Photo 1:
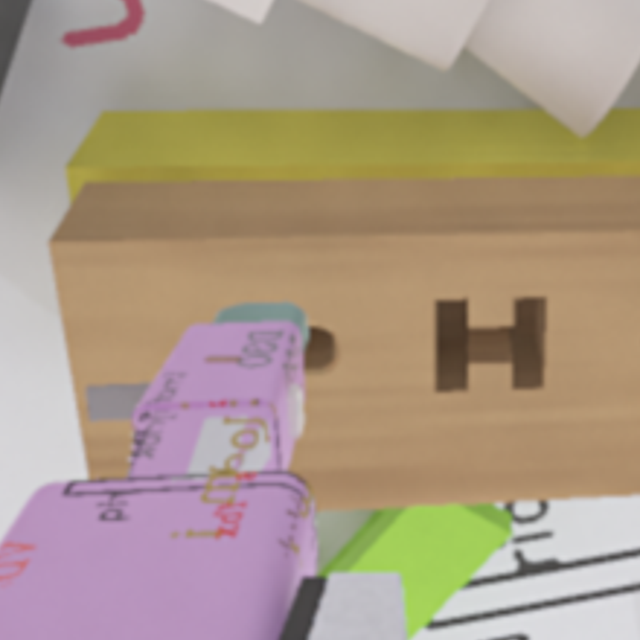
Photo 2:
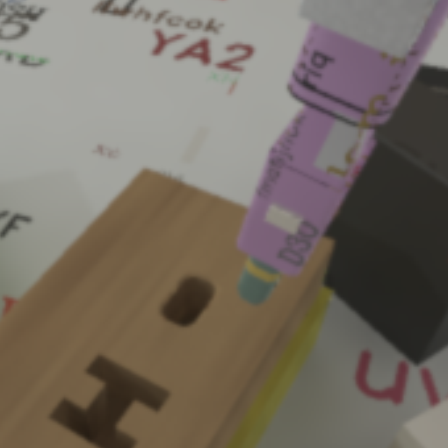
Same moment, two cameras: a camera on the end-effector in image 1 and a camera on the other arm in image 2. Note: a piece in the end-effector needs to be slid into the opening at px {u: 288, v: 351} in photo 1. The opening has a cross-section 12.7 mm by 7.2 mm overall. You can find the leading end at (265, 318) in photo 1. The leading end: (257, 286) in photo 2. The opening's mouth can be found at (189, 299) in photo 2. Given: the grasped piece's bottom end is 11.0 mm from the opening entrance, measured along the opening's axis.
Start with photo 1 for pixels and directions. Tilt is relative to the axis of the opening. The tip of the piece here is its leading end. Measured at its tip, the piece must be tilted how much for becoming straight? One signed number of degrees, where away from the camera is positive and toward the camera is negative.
-9°

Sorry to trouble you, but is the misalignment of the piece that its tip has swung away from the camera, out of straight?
Yes

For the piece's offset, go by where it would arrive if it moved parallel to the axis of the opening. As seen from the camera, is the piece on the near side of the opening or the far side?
near

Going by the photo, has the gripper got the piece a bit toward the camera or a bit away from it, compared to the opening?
A bit toward the camera, 12 mm.

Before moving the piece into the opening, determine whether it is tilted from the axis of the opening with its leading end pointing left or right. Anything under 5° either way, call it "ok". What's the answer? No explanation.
ok

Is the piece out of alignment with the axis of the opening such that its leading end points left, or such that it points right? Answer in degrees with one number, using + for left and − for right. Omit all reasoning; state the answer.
-4

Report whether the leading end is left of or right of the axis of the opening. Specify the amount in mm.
4 mm left

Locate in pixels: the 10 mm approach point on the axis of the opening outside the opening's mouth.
(279, 395)

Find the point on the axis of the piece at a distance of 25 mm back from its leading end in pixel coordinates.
(224, 417)

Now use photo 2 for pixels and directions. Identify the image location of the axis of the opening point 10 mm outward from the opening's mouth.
(191, 265)

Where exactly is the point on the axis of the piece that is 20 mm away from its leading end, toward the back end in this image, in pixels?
(293, 208)

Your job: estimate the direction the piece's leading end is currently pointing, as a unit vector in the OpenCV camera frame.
[-0.09, 0.58, 0.81]

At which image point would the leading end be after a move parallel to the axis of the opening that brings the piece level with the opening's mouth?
(250, 323)

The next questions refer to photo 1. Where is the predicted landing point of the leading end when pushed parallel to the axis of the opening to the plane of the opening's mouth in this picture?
(276, 272)
